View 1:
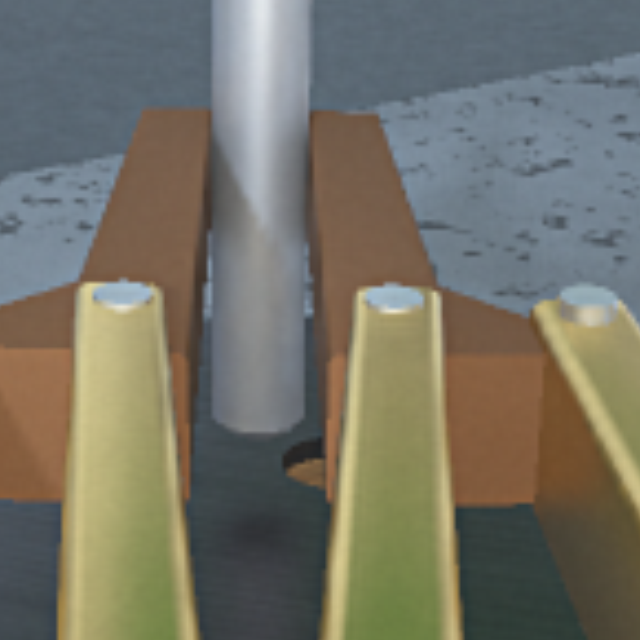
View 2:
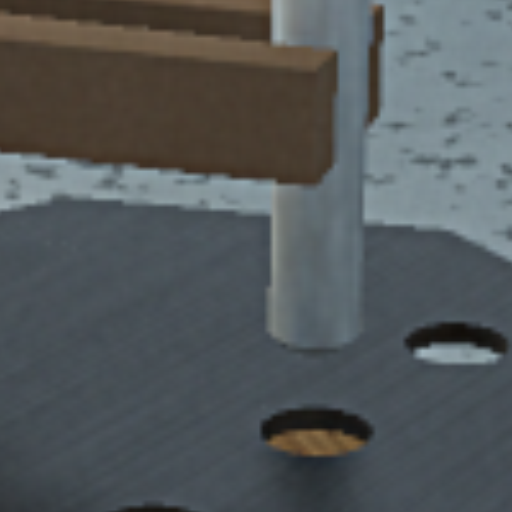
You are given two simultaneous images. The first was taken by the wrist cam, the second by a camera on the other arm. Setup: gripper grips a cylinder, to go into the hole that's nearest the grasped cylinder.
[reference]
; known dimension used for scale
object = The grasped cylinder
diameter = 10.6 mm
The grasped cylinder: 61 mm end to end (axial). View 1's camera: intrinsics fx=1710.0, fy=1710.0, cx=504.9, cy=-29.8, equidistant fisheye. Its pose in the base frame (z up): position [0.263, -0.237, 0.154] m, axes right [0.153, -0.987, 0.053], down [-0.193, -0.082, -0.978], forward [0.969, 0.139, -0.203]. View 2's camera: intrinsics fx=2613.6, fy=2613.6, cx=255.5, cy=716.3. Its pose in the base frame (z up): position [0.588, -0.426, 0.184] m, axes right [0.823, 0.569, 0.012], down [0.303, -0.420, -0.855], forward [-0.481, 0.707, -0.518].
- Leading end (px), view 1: (258, 424)
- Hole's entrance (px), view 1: (336, 462)
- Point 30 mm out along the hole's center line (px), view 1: (341, 227)
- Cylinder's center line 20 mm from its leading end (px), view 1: (258, 263)
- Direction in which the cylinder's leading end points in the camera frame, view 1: [-0.05, 0.98, 0.20]
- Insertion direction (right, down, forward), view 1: [-0.05, 0.98, 0.20]
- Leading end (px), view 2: (314, 343)
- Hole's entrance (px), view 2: (316, 431)
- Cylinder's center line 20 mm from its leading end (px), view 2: (318, 179)
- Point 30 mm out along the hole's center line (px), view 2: (323, 181)
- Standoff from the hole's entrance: 6.7 mm
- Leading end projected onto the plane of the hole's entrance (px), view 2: (312, 395)
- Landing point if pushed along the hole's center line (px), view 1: (258, 475)
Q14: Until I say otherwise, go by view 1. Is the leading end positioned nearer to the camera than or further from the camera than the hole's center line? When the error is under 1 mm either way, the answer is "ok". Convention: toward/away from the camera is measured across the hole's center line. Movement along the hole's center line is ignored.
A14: Nearer
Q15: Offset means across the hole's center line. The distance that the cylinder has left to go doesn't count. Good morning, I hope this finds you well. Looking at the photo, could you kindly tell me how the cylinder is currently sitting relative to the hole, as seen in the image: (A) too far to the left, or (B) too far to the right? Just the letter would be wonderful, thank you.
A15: A
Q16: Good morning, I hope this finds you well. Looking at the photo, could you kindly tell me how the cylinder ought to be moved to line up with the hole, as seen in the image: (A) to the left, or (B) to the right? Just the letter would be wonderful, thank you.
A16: B
